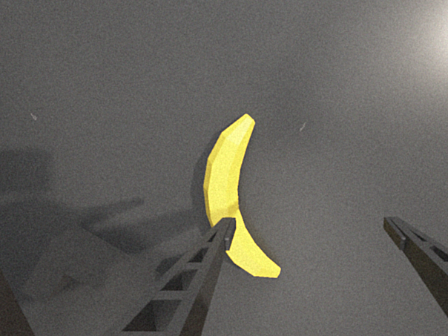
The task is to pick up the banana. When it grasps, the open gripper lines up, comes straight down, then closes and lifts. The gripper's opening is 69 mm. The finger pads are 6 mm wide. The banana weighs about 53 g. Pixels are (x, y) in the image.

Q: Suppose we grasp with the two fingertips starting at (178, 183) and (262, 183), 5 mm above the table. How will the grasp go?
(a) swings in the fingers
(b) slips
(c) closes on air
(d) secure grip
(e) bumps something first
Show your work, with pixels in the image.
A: Way in: clear.
The fingers overlap it by 18 mm from their tips.
Width at the pads: 27 mm
Once gripped, the pads press on it about 5° from head-on.
Weight: about 53 g
Center of mass: (232, 209), 21 mm horizontally from the middle of where it's gripped
The pads can hold that.
Answer: d
